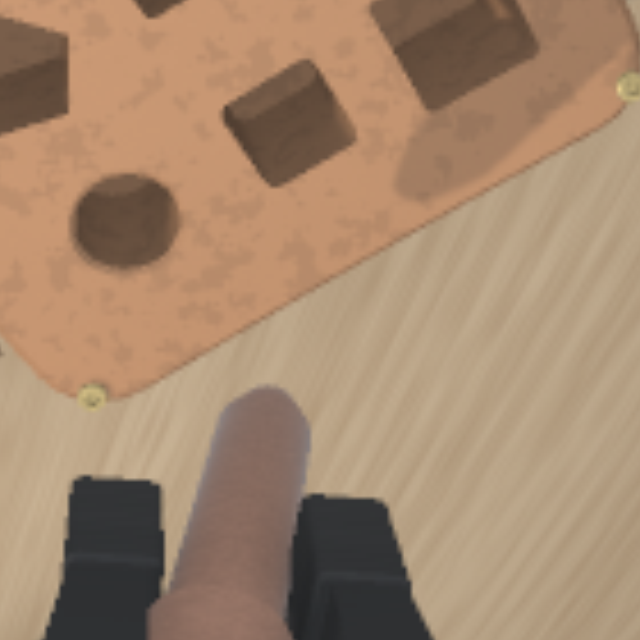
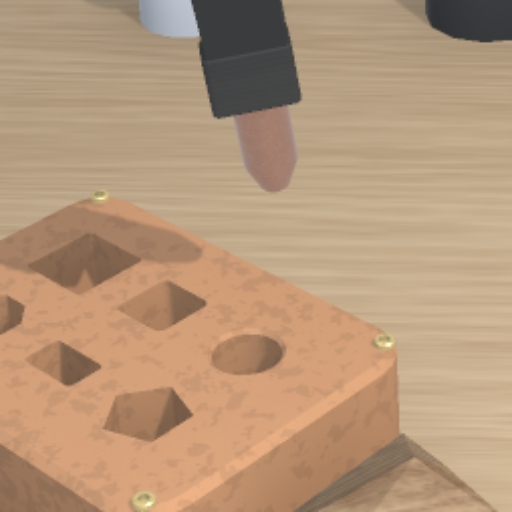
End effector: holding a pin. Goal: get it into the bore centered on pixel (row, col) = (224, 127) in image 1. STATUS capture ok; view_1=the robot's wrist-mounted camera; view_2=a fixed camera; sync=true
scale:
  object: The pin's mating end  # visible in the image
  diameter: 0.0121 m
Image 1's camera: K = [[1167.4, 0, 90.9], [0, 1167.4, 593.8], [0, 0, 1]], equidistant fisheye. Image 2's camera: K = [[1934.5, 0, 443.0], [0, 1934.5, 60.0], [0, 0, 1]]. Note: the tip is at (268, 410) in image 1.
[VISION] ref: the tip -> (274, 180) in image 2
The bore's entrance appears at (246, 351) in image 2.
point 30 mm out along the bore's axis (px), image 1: (146, 327)
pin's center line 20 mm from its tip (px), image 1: (252, 486)
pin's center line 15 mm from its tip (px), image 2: (265, 133)
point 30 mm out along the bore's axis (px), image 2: (237, 236)
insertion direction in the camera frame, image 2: [0.02, 0.89, 0.46]
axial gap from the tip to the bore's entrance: 33.2 mm
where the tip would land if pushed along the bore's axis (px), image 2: (283, 304)
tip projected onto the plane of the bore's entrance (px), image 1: (231, 287)

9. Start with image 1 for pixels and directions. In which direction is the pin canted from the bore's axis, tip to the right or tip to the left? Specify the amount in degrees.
13 degrees right

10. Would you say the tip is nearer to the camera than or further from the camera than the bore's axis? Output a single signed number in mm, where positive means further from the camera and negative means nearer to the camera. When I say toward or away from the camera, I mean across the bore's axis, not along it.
14.6

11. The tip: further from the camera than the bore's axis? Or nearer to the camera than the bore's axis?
further

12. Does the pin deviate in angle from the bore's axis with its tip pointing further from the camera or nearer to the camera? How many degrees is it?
11 degrees further
